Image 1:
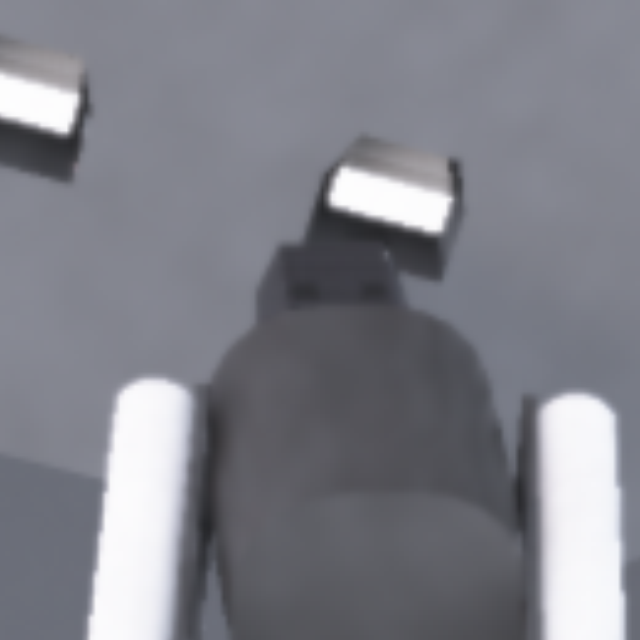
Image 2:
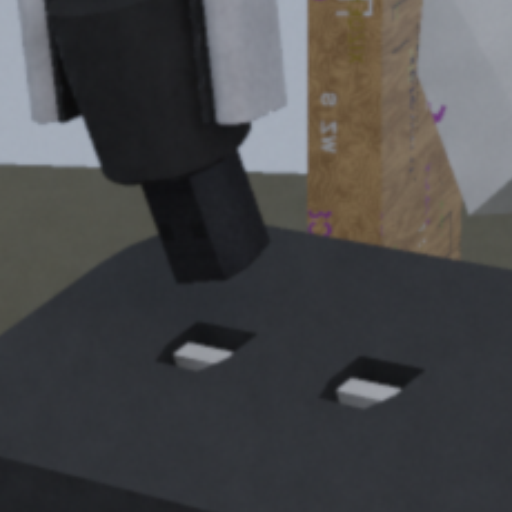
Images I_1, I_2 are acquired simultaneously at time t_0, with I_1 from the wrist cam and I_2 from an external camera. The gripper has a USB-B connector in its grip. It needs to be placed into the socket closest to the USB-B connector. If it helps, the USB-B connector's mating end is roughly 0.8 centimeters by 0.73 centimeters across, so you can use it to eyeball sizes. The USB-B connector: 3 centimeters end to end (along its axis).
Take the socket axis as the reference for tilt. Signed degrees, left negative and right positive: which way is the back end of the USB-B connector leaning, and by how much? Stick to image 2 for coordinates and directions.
-3°
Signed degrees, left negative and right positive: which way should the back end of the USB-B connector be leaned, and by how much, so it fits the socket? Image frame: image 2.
+3°
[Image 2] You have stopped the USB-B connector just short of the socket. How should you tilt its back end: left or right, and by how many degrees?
Right, 3°
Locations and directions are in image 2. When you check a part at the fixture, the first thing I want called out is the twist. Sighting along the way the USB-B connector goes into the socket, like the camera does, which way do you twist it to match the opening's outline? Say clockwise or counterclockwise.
clockwise
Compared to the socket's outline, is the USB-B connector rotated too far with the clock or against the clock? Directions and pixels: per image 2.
against
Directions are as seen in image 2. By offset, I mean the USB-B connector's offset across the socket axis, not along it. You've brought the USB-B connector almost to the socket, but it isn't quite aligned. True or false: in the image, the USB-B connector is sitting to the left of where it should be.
False
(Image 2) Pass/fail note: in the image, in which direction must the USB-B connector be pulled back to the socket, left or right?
Left
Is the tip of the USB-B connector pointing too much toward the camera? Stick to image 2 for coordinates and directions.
Yes
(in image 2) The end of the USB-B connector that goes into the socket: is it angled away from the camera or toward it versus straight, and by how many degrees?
Toward the camera, 4°
